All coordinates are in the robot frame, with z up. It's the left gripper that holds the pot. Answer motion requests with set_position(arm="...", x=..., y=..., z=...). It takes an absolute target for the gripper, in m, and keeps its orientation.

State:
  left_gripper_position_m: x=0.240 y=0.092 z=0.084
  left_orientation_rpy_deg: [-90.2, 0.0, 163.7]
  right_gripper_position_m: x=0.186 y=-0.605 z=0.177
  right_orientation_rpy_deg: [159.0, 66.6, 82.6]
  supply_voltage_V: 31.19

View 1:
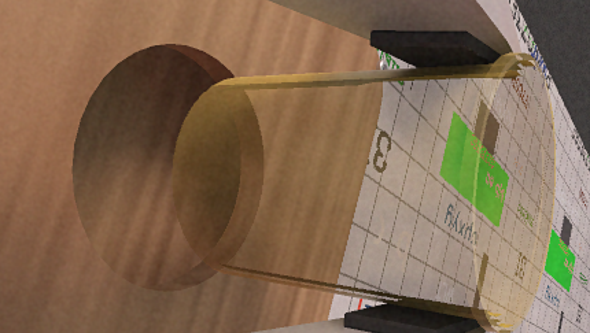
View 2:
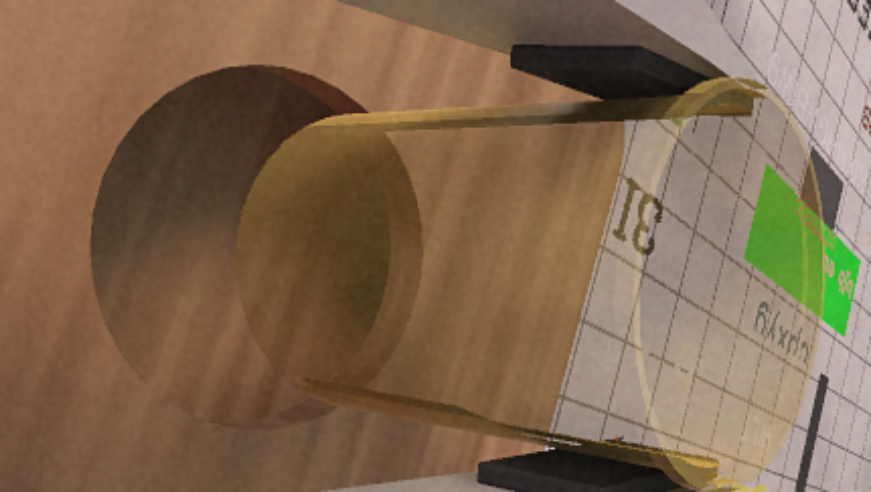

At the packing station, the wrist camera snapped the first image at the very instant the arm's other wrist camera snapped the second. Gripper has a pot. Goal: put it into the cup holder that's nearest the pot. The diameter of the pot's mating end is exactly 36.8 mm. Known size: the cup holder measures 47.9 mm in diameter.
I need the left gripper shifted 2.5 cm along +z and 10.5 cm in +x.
set_position(arm="left", x=0.345, y=0.092, z=0.109)

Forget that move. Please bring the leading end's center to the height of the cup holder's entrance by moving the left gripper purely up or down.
set_position(arm="left", x=0.240, y=0.092, z=0.069)
